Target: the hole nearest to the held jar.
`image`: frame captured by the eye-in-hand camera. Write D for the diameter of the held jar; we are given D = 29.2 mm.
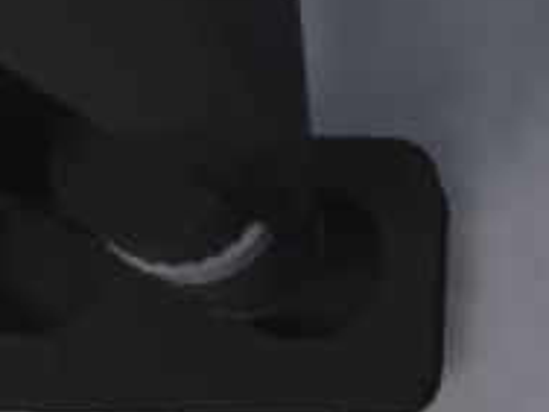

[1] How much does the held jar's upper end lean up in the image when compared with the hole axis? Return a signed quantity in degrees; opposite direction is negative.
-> -3
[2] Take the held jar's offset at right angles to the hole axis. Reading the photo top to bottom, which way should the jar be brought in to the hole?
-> Toward the top
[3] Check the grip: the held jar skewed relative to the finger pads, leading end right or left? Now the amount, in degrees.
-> 2 degrees left
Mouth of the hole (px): [303, 260]
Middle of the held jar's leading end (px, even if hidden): [250, 244]
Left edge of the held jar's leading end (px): [183, 244]
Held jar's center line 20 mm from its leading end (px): [214, 212]
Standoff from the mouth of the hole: 13.3 mm
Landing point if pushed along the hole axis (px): [271, 265]
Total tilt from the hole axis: 3 degrees
